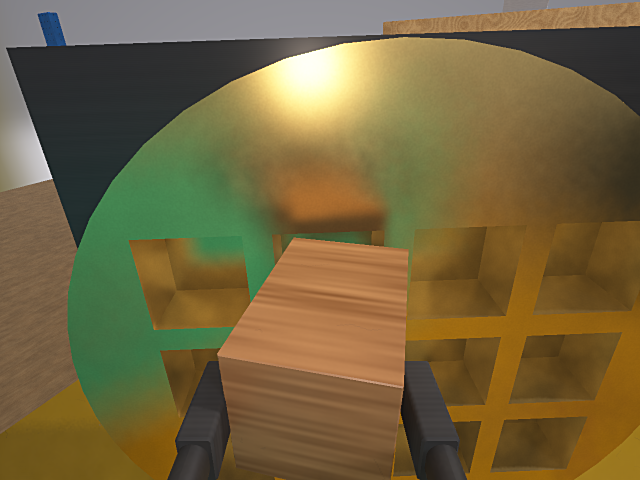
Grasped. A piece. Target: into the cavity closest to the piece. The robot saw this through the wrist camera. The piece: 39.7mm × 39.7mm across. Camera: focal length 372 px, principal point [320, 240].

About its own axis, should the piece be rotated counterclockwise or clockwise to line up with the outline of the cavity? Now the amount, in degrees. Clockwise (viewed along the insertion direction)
Counterclockwise, 2 deg
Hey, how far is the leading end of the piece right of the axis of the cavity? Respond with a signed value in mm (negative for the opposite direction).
6.4
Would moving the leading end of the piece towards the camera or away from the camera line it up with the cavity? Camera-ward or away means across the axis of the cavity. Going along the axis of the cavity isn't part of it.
Away
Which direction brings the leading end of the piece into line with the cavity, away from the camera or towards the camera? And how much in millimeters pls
Away, 2.5 mm
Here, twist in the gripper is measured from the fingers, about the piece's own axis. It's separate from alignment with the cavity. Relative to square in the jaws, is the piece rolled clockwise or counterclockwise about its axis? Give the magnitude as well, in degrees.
0 deg
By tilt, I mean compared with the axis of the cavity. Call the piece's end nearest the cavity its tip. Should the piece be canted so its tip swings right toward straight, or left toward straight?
Left
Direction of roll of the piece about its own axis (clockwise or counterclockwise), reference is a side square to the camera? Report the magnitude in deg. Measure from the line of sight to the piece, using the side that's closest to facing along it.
Counterclockwise, 11 deg
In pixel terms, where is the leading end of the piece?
[347, 290]
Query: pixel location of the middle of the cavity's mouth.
[329, 280]
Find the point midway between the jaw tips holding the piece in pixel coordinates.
[318, 378]
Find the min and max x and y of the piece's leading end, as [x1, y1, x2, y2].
[293, 237, 408, 340]
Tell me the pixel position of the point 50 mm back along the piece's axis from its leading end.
[316, 401]
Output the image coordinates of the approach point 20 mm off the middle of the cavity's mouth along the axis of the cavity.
[332, 310]
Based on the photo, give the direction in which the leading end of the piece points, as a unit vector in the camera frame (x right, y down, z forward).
[0.22, -0.44, 0.87]
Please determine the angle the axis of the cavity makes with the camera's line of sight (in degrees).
32 deg
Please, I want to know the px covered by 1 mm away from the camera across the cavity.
2.1
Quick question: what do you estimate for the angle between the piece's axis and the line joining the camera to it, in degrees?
35 deg
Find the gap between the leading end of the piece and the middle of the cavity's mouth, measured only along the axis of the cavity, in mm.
12.4 mm
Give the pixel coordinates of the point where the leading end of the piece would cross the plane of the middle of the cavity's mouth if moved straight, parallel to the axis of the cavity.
[344, 273]
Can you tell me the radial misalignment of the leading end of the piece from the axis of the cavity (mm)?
6.9 mm
